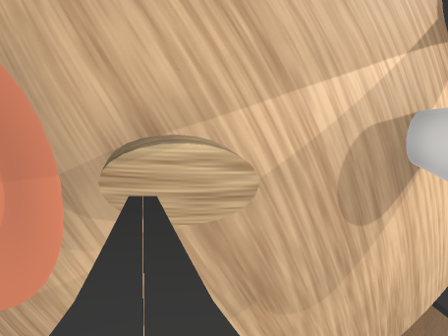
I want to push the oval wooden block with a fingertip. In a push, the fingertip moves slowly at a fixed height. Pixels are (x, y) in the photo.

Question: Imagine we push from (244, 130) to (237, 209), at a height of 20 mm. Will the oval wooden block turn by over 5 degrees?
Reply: Yes.
